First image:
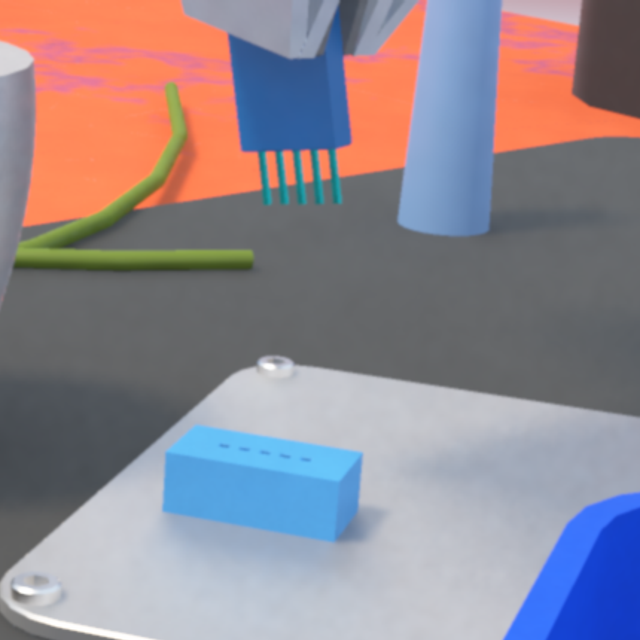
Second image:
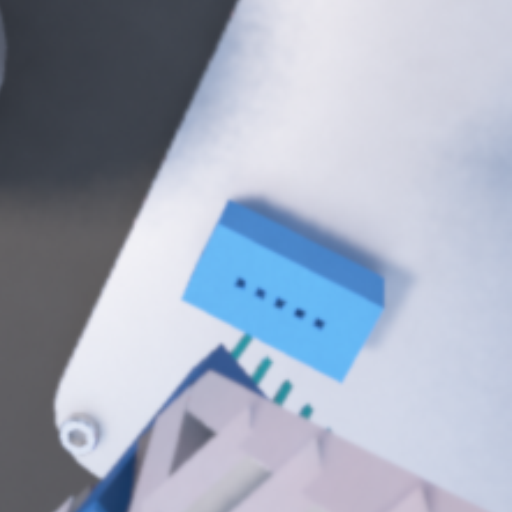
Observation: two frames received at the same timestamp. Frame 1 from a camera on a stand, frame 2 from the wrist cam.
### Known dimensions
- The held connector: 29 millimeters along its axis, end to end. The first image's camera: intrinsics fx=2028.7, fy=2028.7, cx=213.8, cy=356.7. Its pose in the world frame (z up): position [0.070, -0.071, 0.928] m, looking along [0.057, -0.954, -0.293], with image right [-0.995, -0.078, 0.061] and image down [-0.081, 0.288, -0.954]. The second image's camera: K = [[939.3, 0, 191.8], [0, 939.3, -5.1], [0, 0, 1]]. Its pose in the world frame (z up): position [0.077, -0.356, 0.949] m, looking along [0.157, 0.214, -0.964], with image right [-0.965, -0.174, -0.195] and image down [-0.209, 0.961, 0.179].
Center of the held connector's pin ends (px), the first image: [302, 204]
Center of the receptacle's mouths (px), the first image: [265, 452]
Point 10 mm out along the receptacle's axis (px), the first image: [270, 372]
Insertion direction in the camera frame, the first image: [-0.06, 0.95, 0.29]
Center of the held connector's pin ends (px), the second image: [287, 384]
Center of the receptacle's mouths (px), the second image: [280, 303]
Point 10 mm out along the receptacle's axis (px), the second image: [270, 350]
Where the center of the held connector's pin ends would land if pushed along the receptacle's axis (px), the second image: [311, 241]
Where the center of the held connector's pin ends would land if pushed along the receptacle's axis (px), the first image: [285, 430]
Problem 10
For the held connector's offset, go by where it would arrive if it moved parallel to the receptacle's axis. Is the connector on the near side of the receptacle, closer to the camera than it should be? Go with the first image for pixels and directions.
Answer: No
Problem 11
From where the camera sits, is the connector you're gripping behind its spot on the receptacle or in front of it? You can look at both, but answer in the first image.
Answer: Behind
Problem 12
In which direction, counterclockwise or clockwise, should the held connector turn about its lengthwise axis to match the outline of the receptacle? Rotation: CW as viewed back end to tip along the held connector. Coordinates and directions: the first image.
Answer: Counterclockwise
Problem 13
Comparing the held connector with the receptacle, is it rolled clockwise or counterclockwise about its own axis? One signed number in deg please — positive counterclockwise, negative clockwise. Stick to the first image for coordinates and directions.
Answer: -19
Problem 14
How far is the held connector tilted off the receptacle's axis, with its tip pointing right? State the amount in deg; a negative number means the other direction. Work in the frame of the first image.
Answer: 10
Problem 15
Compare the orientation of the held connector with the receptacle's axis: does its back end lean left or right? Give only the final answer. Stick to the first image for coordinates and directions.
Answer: Left
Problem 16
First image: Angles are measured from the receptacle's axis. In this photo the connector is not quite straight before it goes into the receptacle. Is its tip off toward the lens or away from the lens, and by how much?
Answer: Toward the lens, 5°
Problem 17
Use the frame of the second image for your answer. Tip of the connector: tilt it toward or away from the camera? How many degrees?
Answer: Toward, 5°
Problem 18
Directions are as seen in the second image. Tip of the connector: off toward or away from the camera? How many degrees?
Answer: Away, 5°
